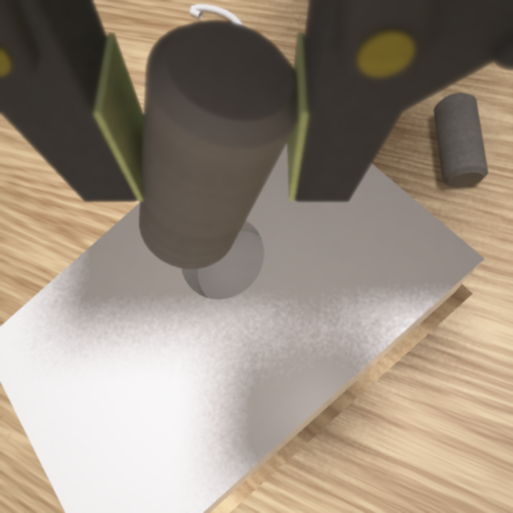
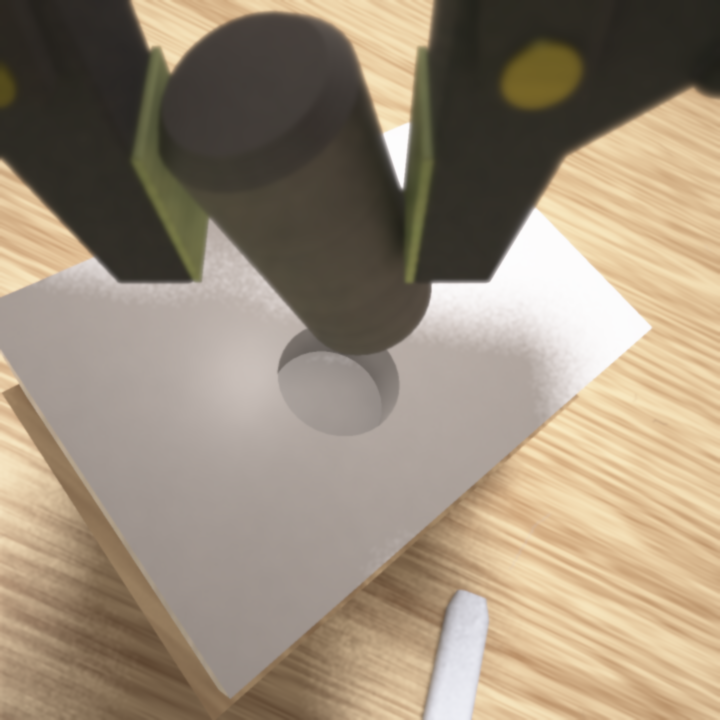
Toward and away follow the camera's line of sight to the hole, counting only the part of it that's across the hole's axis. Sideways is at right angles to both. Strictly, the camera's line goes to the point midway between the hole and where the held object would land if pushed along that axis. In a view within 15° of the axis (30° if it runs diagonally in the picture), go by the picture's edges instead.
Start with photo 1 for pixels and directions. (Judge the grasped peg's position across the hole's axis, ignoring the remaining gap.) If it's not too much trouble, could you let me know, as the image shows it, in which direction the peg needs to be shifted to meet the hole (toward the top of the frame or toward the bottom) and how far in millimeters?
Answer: Toward the top of the frame, 1.4 mm
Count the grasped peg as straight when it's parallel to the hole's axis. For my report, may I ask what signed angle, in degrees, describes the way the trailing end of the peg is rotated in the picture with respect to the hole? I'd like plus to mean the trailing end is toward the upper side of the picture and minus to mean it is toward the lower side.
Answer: +6.2°
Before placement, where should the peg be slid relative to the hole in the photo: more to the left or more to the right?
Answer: It should be slid more to the left.
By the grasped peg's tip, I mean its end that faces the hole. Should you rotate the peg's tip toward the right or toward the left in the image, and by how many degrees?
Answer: Toward the right, 29.5°
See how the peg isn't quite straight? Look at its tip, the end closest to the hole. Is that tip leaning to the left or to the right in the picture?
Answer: Left
